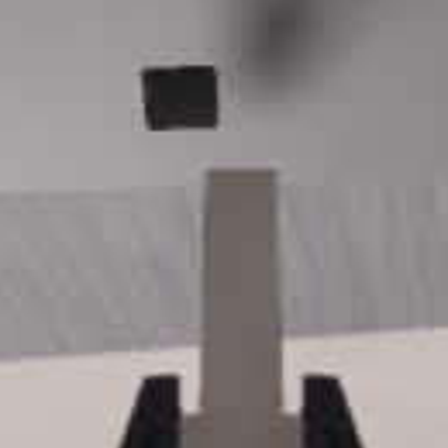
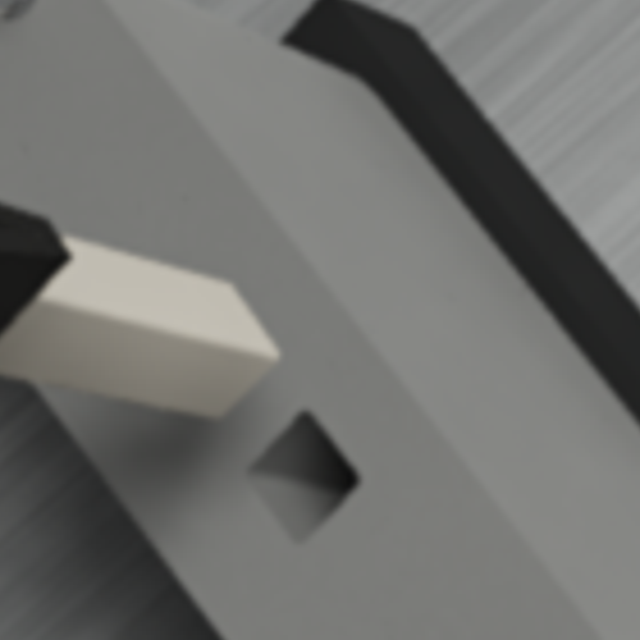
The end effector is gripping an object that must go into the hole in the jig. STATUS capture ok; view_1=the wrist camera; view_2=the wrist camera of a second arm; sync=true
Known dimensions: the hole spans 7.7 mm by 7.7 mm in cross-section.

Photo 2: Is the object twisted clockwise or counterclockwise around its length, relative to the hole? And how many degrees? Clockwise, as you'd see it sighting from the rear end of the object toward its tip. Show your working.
Across its tip, its midline runs from (197, 381) to (253, 323)
Matched to the hole, that would run from (198, 382) to (252, 322)
So it's rolled about 2° clockwise
=> Clockwise, 2°

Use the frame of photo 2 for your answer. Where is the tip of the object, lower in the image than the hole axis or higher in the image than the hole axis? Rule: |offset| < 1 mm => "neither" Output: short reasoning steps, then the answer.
Tip at (225, 352), hole at (302, 477)
Gap along the axis ≈ 9.8 mm
Pushed straight in, it lands at (302, 371)
Its miss has a component of 103.8 px up in the image
Scale that way ≈ 13.23 px/mm
Offset = 103.8 / 13.23 = 7.8 mm
=> Higher
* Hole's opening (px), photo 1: (180, 98)
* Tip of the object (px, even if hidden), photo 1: (241, 194)
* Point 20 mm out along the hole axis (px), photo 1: (175, 216)
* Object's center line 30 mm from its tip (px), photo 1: (241, 399)
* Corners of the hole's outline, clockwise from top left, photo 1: (140, 67), (216, 65), (219, 128), (146, 130)
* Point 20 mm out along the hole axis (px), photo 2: (139, 448)
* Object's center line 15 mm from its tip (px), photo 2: (93, 320)
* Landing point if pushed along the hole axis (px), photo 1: (241, 139)

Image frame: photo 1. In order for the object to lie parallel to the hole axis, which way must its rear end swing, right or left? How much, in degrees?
0°
